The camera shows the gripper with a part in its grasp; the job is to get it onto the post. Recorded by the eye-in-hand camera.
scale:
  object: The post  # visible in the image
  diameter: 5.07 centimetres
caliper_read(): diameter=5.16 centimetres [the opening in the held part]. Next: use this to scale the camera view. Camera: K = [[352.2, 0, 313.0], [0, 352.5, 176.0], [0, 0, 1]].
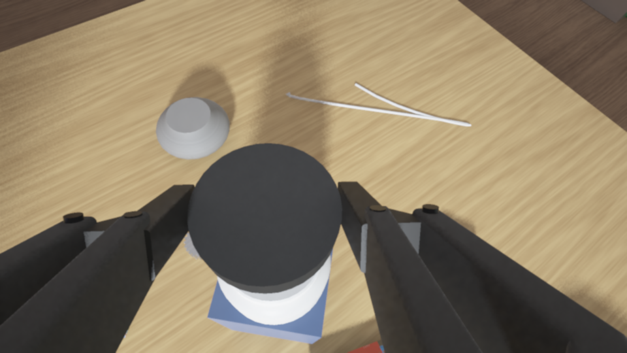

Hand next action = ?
It's lined up and straight, so guide it straight on.

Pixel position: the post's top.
(272, 250)

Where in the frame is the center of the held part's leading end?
(268, 221)

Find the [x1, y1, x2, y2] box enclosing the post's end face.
[223, 205, 321, 301]

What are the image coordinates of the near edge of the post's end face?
(280, 300)

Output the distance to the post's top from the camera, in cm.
18.1 cm

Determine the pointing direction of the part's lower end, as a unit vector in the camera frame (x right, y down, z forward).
[-0.06, 0.46, 0.88]

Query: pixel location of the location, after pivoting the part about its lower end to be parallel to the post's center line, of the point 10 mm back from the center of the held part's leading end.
(266, 212)

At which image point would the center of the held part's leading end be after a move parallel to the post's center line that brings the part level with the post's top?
(272, 249)

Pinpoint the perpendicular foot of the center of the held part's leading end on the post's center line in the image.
(268, 222)
